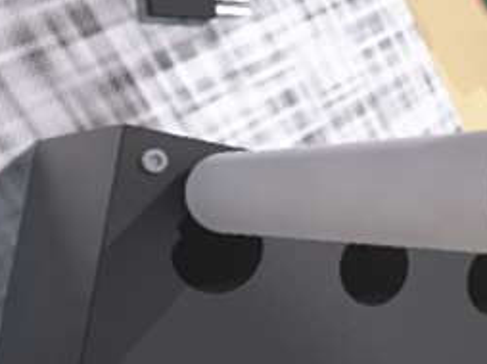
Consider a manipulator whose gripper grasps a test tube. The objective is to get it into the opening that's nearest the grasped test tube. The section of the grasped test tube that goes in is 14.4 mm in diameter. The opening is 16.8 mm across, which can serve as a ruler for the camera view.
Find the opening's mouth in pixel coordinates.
(218, 248)
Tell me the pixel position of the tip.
(225, 192)
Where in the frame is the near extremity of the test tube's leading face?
(187, 189)
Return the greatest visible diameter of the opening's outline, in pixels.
94 px
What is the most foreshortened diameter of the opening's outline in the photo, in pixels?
89 px
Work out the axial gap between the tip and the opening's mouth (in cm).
0.34 cm
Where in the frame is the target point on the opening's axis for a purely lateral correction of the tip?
(226, 249)
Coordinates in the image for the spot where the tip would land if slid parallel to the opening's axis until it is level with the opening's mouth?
(217, 192)
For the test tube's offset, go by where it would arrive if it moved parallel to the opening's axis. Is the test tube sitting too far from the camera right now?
No
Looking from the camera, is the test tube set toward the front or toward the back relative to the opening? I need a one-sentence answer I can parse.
It is set toward the front.
